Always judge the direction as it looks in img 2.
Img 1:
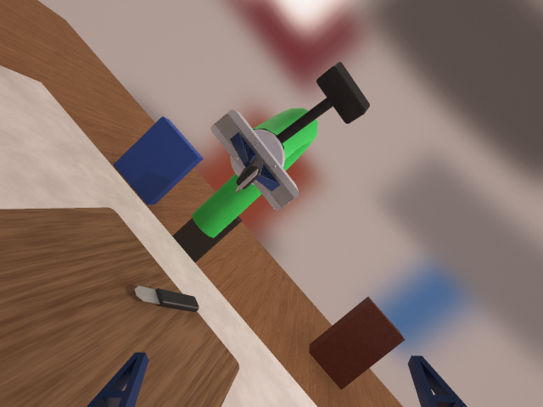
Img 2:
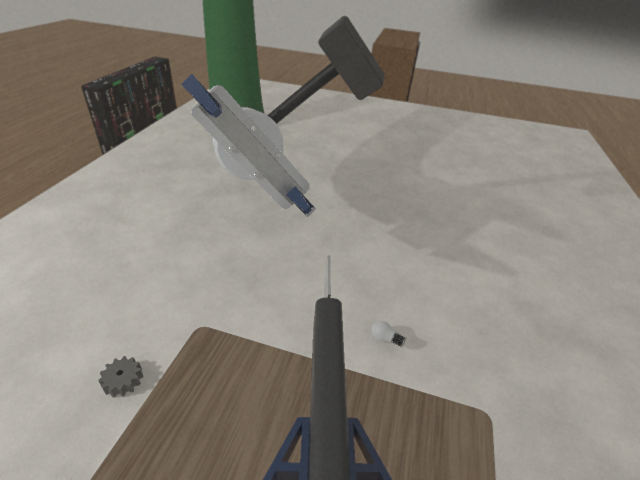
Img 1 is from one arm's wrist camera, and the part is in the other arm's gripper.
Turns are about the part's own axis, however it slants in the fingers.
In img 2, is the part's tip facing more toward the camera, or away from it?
Away
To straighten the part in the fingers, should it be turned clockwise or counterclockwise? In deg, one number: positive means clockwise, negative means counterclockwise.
-4
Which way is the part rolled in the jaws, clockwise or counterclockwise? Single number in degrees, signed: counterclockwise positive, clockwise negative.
-4
